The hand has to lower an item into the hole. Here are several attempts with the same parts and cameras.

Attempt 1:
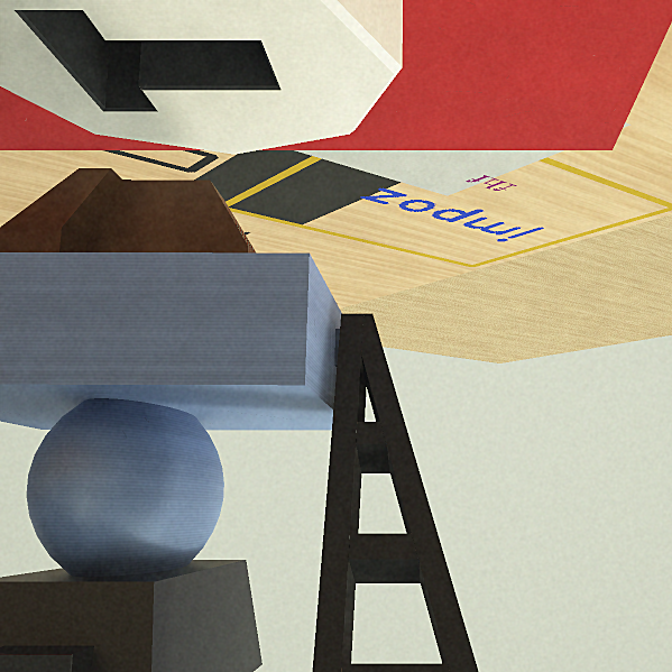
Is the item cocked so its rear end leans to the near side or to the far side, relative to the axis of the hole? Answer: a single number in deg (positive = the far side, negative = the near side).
0
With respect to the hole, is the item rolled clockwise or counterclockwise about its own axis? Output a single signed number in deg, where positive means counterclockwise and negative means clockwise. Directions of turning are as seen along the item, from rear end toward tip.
0
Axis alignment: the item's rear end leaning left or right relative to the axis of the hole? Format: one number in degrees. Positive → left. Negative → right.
0
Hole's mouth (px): (167, 66)
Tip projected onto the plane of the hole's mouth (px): (167, 66)

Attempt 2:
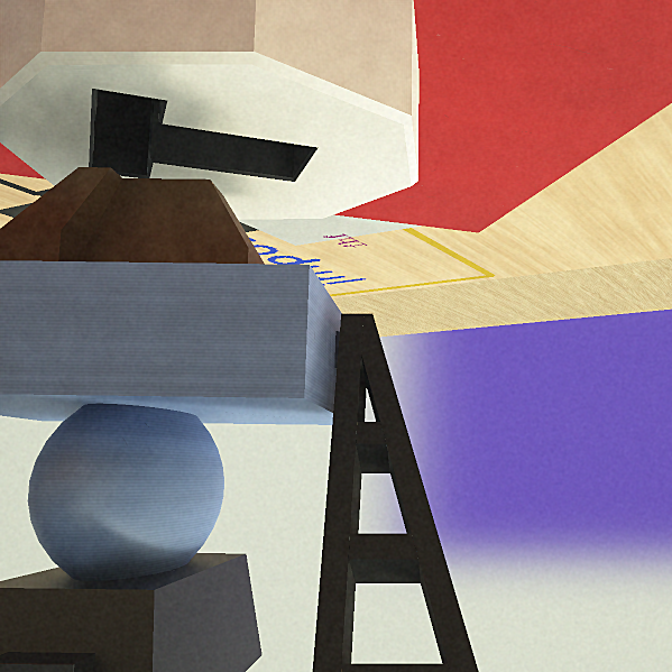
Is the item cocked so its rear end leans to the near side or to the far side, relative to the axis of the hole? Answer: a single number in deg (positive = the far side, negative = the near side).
2
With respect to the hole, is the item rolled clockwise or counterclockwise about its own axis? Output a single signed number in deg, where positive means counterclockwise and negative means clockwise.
22
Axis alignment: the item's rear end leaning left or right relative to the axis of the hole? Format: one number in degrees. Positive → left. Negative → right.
0
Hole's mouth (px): (202, 150)
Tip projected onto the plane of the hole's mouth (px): (162, 145)

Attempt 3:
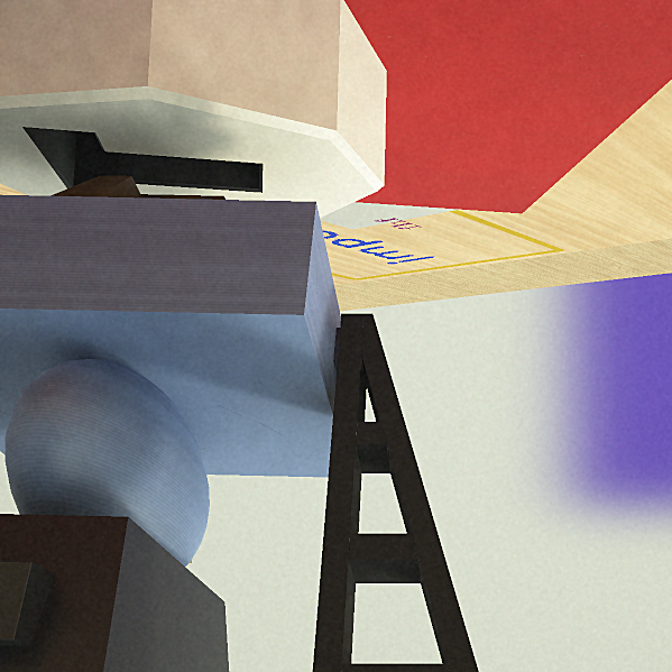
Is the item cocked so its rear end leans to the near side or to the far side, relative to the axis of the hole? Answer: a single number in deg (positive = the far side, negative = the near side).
-19
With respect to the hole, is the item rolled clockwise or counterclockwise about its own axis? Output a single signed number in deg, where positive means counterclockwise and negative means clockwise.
12
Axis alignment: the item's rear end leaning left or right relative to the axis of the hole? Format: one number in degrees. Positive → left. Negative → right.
7
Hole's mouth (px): (158, 171)
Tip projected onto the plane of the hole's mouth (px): (176, 172)

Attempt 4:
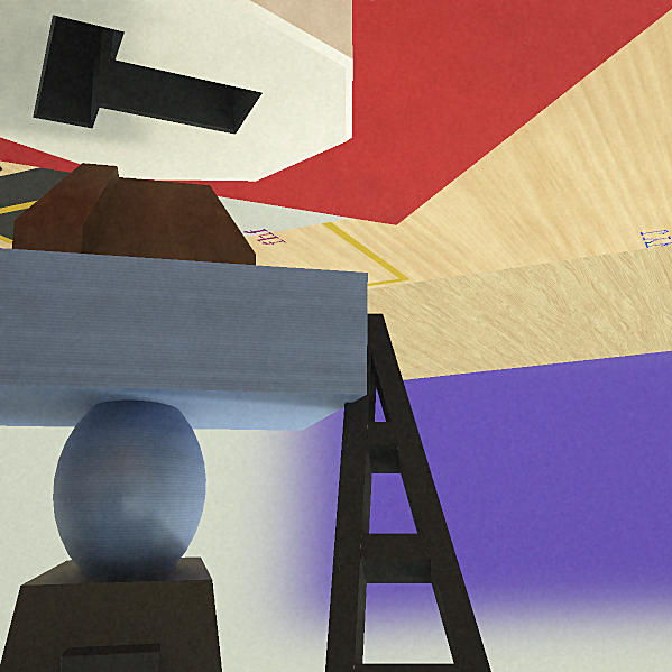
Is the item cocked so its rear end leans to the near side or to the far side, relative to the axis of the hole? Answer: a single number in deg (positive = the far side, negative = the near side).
4
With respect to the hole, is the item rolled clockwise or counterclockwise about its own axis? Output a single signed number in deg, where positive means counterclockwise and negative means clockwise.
12
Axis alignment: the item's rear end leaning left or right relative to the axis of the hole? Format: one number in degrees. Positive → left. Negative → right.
0
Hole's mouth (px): (150, 93)
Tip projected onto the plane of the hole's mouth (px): (155, 75)
